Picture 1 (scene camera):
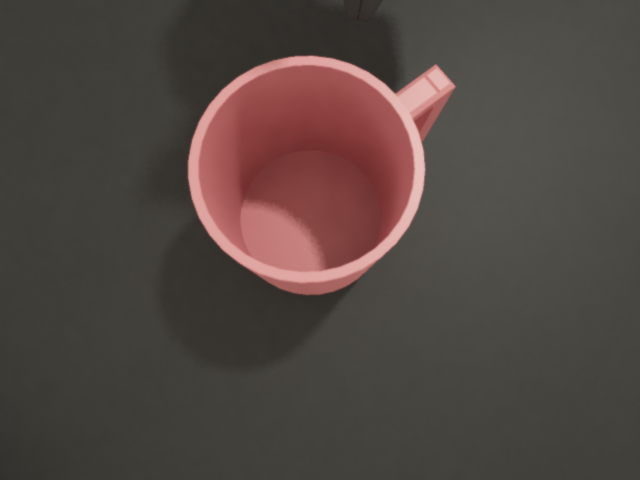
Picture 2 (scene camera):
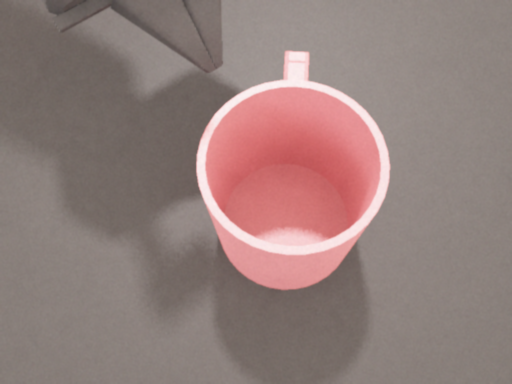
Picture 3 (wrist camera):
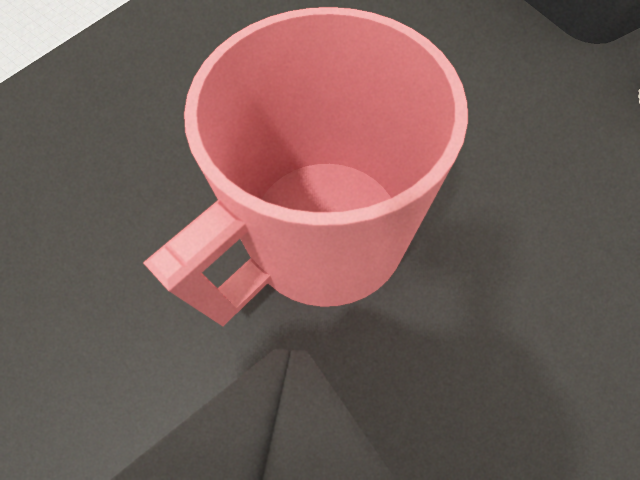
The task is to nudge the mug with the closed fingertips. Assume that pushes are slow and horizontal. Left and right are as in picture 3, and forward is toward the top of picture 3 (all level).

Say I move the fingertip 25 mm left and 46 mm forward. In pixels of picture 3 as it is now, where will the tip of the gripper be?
(216, 203)

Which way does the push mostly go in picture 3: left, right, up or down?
up

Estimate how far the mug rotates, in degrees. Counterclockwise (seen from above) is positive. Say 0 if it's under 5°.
-16

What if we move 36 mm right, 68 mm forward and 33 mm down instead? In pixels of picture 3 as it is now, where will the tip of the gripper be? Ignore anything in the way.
(388, 195)

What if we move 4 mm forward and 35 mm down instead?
(300, 353)
